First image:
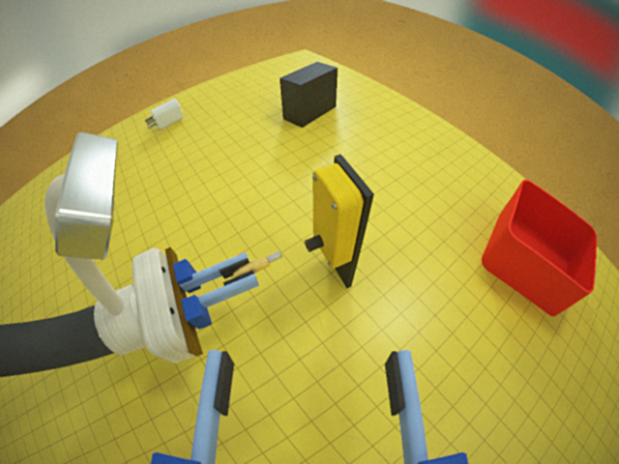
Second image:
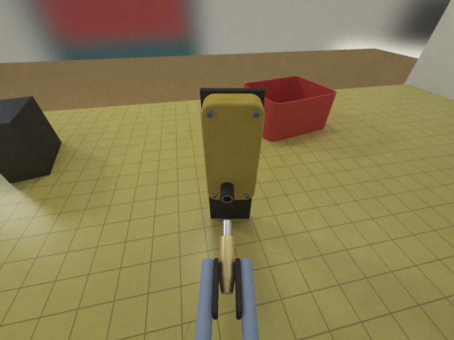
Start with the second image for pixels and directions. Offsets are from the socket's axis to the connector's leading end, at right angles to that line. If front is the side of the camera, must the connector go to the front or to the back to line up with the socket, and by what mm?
To the back, 3.5 mm.
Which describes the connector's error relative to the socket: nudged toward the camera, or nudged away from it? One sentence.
It's nudged toward the camera.
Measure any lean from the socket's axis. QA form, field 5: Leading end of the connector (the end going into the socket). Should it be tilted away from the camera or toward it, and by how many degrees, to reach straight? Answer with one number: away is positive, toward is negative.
8.2°
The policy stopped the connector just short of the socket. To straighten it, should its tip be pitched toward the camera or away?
Its tip should be pitched away from the camera.
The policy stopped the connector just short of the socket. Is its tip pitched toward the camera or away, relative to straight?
Its tip is pitched toward the camera.
